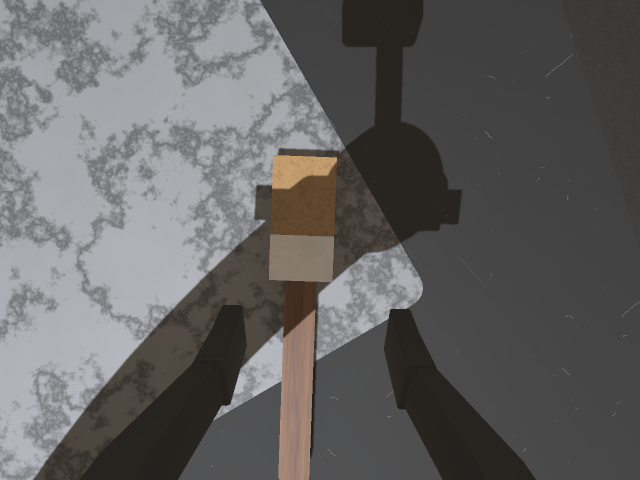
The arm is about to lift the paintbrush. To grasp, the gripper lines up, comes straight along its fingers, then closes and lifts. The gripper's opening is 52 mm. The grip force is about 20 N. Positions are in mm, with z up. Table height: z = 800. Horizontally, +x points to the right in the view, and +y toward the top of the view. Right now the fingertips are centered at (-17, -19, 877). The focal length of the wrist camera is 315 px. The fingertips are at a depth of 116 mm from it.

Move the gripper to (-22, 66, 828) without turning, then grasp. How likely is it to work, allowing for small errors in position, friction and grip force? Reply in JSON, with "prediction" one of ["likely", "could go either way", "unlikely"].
{"prediction": "unlikely"}
